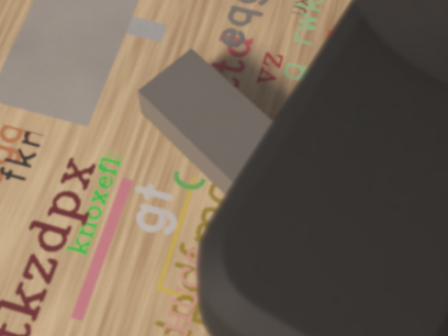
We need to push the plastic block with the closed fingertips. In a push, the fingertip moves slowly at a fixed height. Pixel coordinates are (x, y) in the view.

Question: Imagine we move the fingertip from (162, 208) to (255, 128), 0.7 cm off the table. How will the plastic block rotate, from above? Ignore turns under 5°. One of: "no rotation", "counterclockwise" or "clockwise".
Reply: counterclockwise
